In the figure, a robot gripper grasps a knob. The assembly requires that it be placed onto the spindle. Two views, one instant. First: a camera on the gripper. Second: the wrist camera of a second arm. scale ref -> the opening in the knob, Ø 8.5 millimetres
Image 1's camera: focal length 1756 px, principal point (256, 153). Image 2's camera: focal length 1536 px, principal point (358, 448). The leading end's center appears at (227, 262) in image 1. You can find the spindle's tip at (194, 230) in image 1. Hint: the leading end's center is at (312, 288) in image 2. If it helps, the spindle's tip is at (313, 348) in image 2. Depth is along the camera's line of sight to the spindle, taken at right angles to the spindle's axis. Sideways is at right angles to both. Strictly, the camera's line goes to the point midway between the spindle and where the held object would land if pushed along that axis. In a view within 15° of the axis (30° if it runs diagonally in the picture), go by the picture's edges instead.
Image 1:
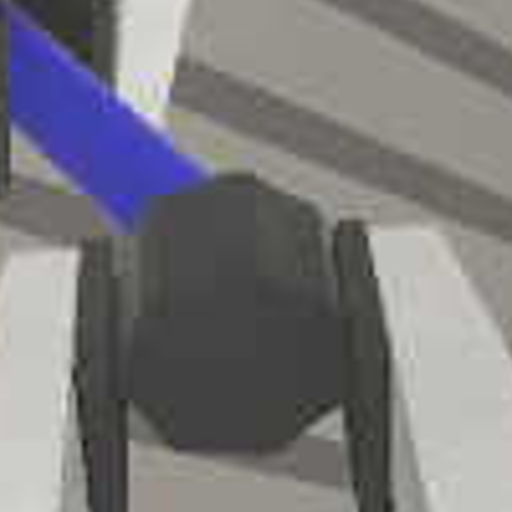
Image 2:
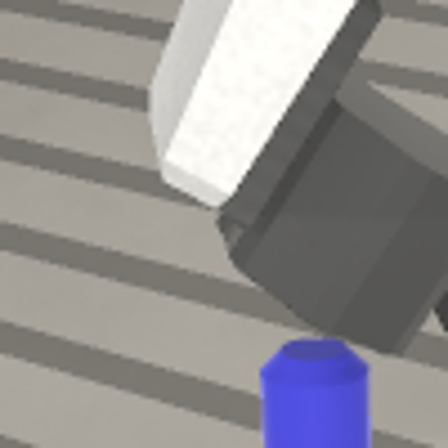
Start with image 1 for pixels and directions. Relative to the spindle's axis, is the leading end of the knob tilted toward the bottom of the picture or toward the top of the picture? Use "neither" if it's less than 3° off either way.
up

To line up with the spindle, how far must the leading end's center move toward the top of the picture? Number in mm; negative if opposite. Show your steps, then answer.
Leading end at (227, 262), spindle at (194, 230)
Gap along the axis ≈ 4.6 mm
Pushed straight on, it lands at (193, 232)
Its miss has a component of 1.8 px toward the bottom of the picture
Scale that way ≈ 12.65 px/mm
Offset = 1.8 / 12.65 = 0.1 mm
Final answer: +0.1

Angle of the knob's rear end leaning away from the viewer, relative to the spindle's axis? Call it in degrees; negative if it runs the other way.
-26
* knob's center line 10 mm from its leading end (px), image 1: (233, 339)
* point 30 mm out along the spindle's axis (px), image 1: (444, 457)
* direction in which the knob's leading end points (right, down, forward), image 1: [-0.05, -0.50, 0.86]
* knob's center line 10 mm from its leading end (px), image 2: (386, 174)
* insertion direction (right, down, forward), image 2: [0.02, 0.92, 0.40]
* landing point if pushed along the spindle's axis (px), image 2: (315, 348)

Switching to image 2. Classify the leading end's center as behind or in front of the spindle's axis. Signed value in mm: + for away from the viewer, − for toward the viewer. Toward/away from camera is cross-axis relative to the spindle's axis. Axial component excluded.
+0.1
